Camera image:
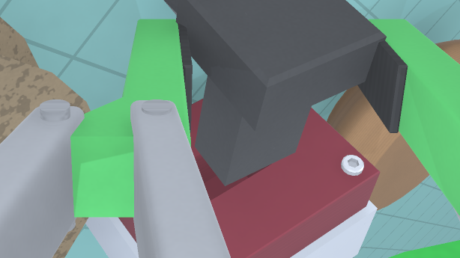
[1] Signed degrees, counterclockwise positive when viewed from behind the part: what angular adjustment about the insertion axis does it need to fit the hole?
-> +3
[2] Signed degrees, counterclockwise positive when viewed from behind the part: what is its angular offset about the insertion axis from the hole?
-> -3
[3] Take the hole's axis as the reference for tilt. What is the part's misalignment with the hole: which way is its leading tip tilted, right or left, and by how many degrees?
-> Left, 4 degrees
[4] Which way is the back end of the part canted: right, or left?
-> It's canted right.
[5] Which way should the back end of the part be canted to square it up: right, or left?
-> It should be canted left.
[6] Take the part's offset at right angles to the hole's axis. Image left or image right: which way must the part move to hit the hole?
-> Image left
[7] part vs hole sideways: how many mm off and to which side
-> 4.3 mm, right
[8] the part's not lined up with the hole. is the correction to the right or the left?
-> to the left
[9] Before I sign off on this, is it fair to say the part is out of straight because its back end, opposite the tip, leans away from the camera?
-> Yes
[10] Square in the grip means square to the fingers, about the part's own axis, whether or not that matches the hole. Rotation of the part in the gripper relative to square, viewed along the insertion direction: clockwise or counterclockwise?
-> Counterclockwise
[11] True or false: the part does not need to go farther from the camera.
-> False
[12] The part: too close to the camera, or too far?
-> Too close
